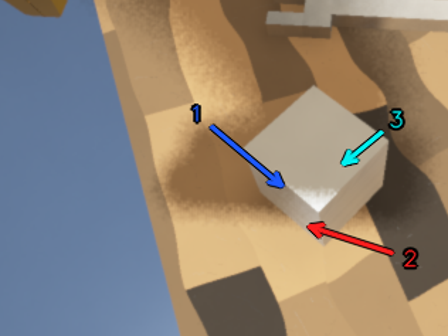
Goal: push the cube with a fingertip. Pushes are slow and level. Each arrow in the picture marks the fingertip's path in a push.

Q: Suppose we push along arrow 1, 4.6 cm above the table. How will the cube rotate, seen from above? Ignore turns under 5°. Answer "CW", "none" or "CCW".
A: CCW
